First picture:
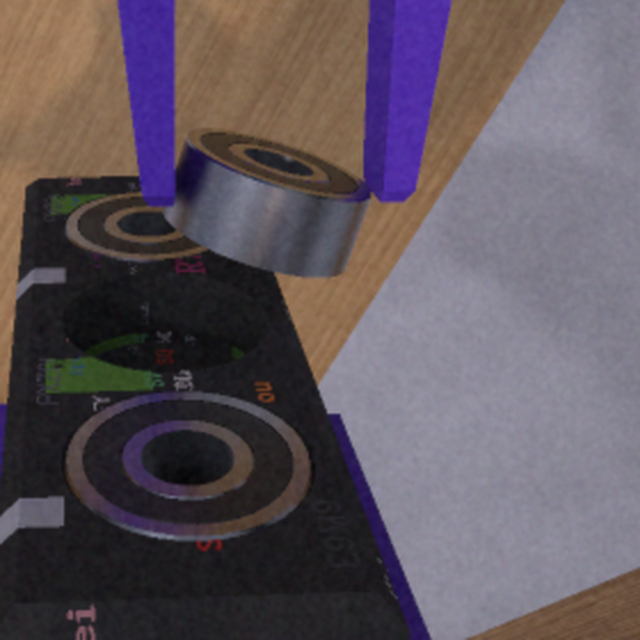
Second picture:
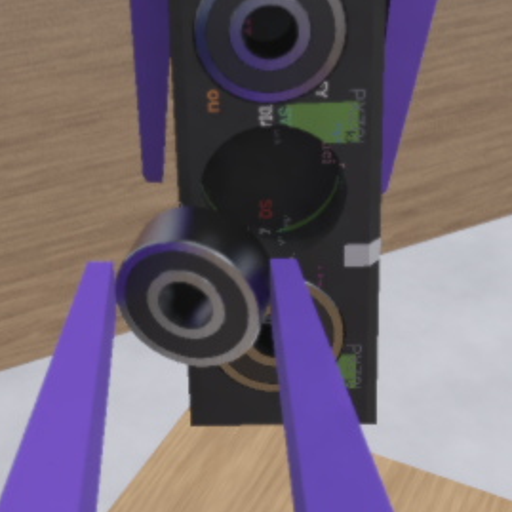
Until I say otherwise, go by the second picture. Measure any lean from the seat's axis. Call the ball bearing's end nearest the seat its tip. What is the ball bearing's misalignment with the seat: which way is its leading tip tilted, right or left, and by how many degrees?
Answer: Right, 17 degrees

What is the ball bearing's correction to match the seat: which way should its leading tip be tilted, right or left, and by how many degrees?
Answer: Left, 17 degrees

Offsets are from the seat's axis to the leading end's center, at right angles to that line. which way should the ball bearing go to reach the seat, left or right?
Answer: right

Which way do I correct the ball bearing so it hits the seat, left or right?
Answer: right

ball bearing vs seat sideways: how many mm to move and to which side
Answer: 13.5 mm, right

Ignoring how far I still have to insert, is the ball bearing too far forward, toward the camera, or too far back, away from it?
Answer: It's too far back.

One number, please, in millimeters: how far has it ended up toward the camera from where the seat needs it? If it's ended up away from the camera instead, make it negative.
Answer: -10.9 mm

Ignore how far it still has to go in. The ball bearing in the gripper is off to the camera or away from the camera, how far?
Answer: Away from the camera, 10.9 mm.

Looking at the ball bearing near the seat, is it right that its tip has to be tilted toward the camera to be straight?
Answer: No
